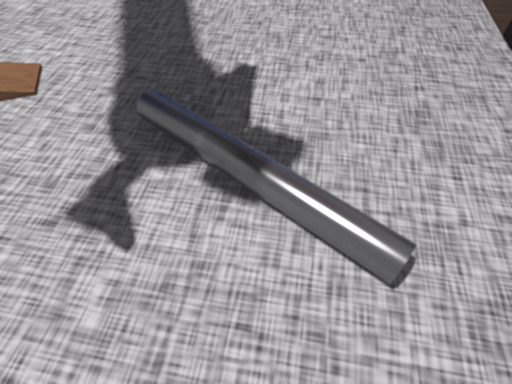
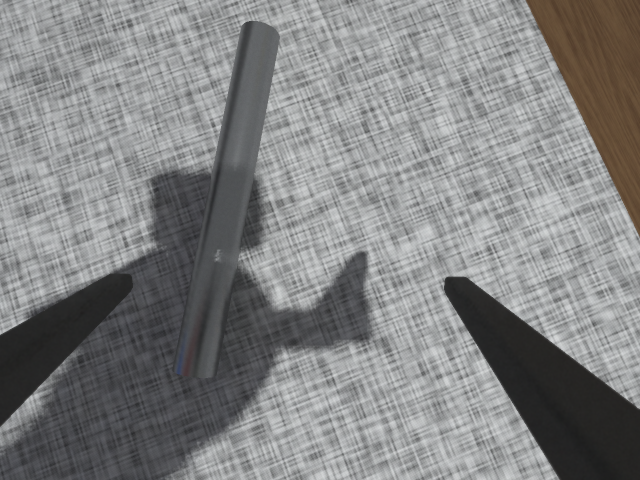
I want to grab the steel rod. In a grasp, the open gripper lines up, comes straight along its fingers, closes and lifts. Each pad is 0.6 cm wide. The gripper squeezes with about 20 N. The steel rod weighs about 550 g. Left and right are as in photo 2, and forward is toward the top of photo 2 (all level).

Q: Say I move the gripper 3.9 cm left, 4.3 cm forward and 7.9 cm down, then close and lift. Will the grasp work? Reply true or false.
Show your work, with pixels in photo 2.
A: Open fingertips: [128, 201] and [318, 203]
Their height above the table: 1.9 cm
Way in: clear.
The fingers overlap it by 0.4 cm from their tips.
They meet a corner or a slope.
That's too steep for friction to hold.
Answer: false

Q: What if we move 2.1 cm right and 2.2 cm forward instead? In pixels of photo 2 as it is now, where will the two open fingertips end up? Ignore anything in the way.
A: [202, 212] and [508, 214]

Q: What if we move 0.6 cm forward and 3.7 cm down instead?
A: [174, 269] and [416, 271]

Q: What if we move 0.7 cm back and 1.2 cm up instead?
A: [112, 306] and [457, 309]

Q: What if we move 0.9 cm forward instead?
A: [134, 252] and [443, 254]

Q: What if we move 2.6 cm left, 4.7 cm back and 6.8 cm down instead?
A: [135, 389] and [348, 391]

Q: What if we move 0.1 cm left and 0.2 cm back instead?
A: [128, 287] and [440, 290]

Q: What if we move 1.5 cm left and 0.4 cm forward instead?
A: [84, 268] and [394, 271]

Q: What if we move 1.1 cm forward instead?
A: [134, 247] and [443, 250]
